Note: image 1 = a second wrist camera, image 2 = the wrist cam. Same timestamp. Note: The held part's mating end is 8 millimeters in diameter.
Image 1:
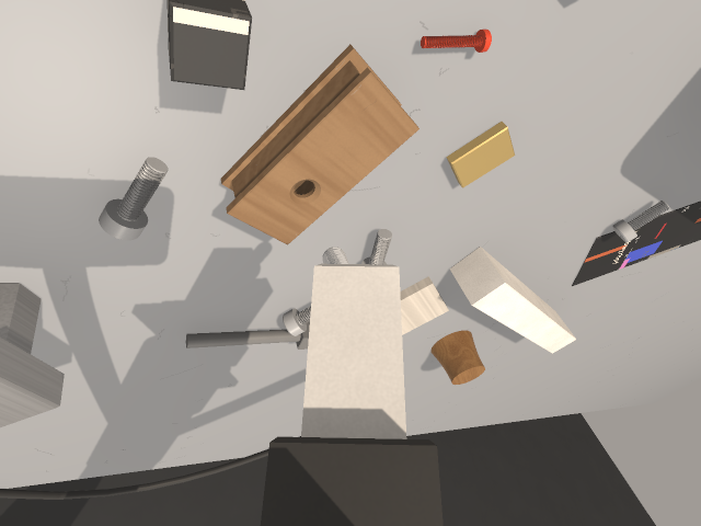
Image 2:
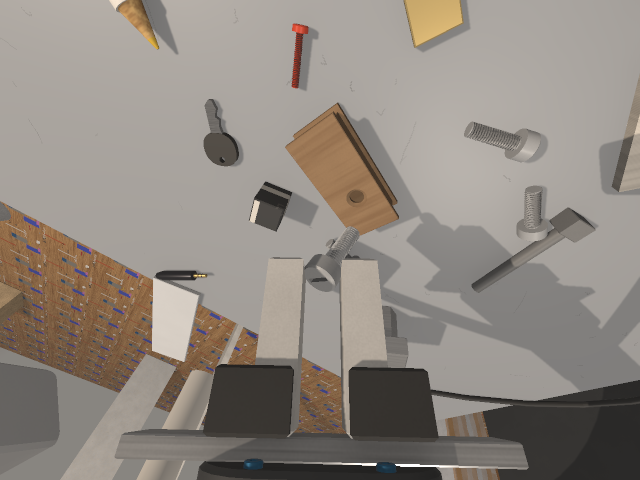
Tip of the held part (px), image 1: (333,256)
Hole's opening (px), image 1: (305,192)
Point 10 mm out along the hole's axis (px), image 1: (312,209)
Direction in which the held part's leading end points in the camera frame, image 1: [-0.20, -0.48, 0.86]
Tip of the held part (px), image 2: (352,232)
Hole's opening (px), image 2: (356,198)
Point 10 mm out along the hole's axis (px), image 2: (355,207)
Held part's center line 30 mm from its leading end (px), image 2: (321,274)
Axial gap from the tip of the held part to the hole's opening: 34.3 mm
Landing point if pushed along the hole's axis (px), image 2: (357,196)
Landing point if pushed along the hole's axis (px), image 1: (308,191)
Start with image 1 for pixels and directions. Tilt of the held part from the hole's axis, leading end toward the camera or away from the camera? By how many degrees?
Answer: Away, 21 degrees
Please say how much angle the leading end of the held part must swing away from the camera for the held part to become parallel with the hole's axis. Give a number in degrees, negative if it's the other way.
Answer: -21
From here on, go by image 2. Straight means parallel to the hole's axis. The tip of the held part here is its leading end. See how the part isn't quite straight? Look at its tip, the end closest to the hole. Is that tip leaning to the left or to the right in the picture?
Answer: Right
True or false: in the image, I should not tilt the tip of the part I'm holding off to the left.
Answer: False
